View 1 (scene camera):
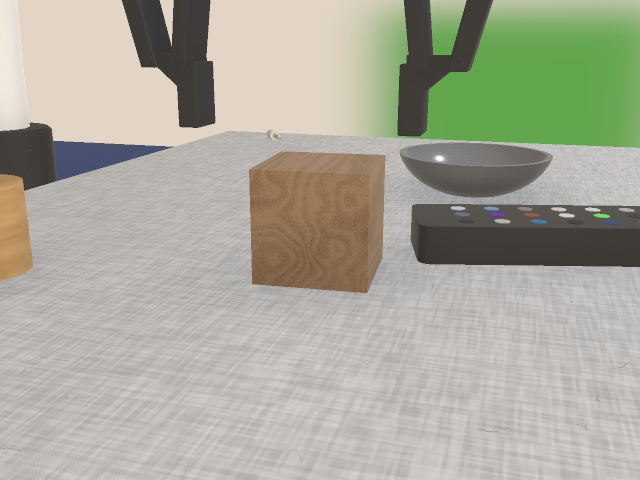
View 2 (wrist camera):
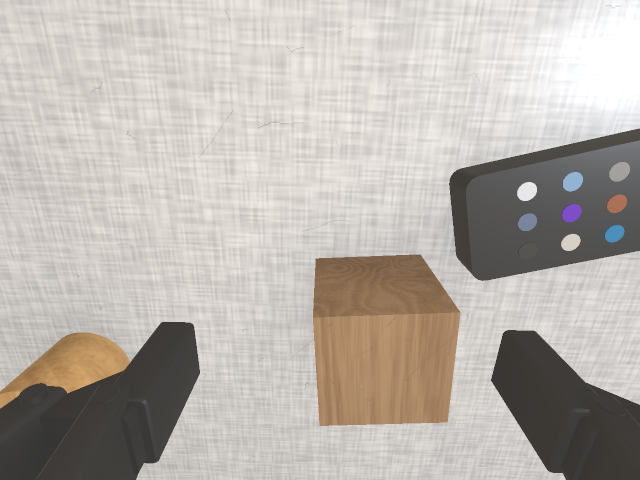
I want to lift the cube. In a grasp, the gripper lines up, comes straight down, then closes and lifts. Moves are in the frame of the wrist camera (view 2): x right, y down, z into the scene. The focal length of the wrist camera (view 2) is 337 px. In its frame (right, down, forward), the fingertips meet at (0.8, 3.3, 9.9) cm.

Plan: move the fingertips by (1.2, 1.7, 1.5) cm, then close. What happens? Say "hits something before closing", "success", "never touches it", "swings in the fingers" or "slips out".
never touches it
